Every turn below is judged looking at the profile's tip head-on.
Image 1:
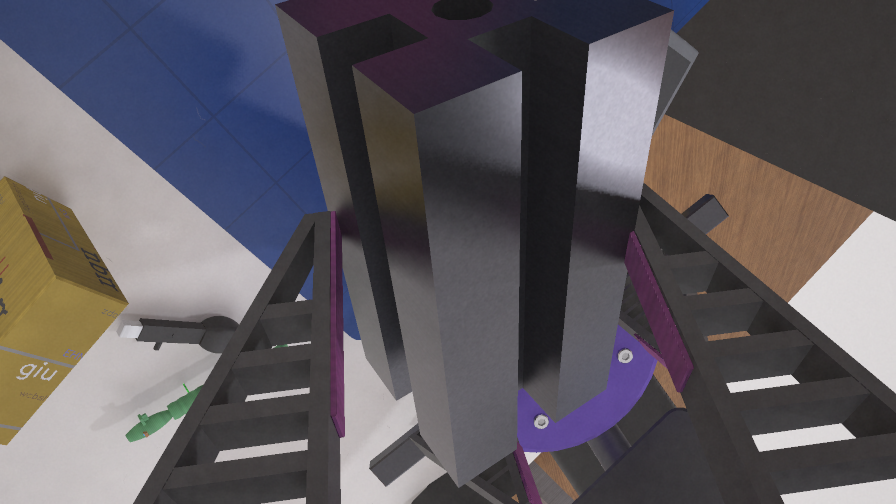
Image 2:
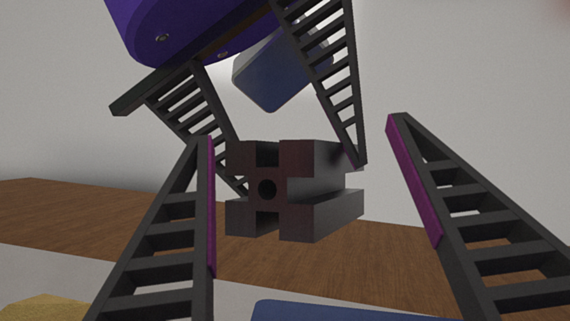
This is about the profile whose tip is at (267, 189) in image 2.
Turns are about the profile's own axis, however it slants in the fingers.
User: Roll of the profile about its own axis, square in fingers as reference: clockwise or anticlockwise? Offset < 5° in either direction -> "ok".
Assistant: clockwise
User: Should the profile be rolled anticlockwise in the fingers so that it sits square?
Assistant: yes
